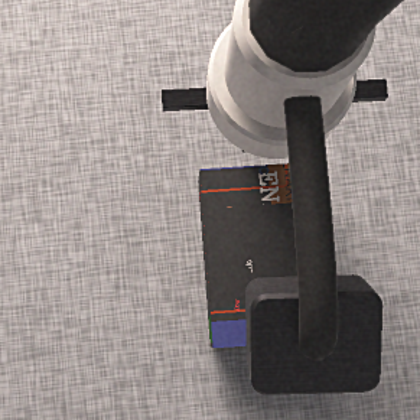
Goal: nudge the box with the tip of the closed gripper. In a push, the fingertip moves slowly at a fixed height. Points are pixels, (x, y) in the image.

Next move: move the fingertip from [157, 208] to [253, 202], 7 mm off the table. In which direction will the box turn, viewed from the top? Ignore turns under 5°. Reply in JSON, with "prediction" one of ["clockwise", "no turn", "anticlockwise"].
{"prediction": "clockwise"}
